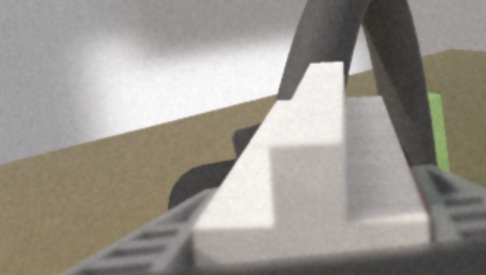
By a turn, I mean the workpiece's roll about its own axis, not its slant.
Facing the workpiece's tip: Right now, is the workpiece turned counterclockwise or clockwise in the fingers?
Counterclockwise
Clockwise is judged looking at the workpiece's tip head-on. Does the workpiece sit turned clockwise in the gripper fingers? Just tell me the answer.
No
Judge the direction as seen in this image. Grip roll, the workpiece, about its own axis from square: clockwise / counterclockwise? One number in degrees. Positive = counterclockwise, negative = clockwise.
-4
